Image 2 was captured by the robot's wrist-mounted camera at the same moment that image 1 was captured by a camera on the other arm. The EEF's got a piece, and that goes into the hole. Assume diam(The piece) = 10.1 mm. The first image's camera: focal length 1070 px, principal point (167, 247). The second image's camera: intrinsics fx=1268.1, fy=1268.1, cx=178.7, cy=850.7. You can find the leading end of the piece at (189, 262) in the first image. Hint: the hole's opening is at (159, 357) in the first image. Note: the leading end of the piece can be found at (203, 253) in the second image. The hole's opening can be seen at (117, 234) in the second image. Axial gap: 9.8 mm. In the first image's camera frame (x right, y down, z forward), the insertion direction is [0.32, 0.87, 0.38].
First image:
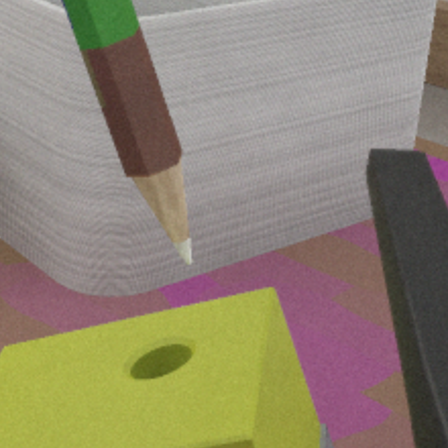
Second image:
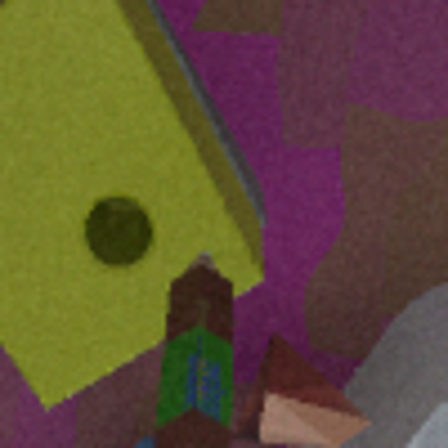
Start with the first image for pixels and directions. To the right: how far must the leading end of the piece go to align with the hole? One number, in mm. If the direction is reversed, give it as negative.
-10.1

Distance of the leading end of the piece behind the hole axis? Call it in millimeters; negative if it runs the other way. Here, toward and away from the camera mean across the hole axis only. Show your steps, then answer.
The first image: leading end at (189, 262), hole at (159, 357)
The second image: leading end at (203, 253), hole at (117, 234)
Let g be the gap along the axis, d the offset away from the first image's camera, and s the offset to the right in the first image
s ≈ 10.1 mm
In the first image it looks 12.8 mm out along the axis: 0.89 g + 0.46 d - 0.02 s = 12.8
In the second image it looks -0.2 mm out along the axis: 0.29 g - 0.84 d + 0.45 s = -0.2
Solving: g = 9.9 mm, d = 9.1 mm
Answer: 9.1

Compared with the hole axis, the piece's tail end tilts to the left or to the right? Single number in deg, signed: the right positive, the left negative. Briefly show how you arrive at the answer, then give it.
Leading end at (189, 262)
30 mm back along its center line: (131, 97)
If it were straight, that would be at (128, 96)
The difference has a component of 1.9 px to the right
At about 6.43 px/mm, that's 1.9 / 6.43 = 0.3 mm
Its tail end leans asin(0.3 / 30) = 1° that way, so its leading end points to the left
Answer: 1

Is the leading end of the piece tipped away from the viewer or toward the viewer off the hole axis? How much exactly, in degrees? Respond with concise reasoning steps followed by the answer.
Leading end at (189, 262)
30 mm back along its center line: (131, 97)
If it were straight, that would be at (128, 96)
The difference has a component of 1.4 px toward the viewer
At about 1.58 px/mm, that's 1.4 / 1.58 = 0.9 mm
Its tail end leans asin(0.9 / 30) = 2° that way, so its leading end points away from the viewer
Answer: Away, 2°
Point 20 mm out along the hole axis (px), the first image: (117, 250)
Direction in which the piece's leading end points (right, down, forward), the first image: [0.31, 0.86, 0.40]
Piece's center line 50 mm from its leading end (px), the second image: (196, 399)
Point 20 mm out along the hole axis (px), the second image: (110, 278)
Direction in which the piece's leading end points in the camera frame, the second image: [0.03, -0.70, 0.71]
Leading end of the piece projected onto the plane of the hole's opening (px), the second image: (204, 232)
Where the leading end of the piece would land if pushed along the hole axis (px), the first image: (207, 312)
